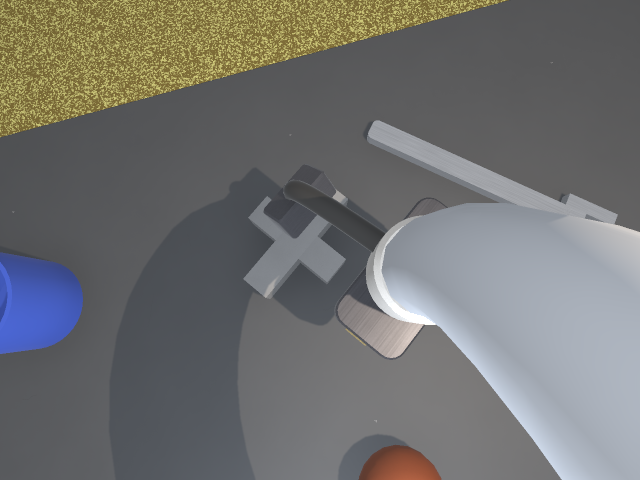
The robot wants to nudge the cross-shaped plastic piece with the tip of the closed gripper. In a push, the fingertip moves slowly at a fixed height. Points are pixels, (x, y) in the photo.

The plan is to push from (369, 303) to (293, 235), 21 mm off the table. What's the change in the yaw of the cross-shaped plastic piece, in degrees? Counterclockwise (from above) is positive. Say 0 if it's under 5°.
0
